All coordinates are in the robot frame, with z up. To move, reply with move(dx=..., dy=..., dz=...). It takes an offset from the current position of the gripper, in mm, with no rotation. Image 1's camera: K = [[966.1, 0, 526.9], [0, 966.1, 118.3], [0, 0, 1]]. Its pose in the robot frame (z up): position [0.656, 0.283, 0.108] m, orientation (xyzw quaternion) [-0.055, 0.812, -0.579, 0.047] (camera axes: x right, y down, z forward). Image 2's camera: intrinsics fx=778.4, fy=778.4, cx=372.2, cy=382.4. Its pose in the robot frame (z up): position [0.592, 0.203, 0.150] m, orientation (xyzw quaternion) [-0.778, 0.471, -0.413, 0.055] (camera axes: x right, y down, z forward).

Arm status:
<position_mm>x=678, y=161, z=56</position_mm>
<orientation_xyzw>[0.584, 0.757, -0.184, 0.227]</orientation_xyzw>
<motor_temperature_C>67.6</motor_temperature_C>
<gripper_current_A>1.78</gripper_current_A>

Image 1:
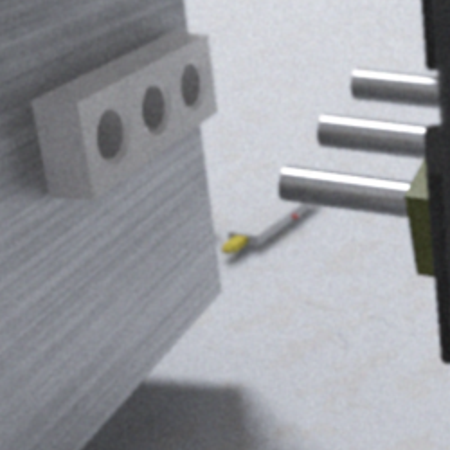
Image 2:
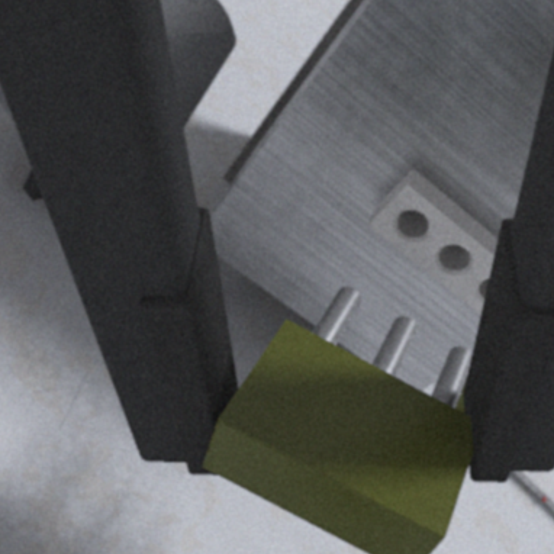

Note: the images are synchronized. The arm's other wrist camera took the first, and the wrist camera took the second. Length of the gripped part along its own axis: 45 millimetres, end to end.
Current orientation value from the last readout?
[0.584, 0.757, -0.184, 0.227]

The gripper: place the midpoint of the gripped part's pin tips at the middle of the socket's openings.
move(dx=29, dy=-7, dz=0)

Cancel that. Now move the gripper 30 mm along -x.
move(dx=-30, dy=0, dz=0)
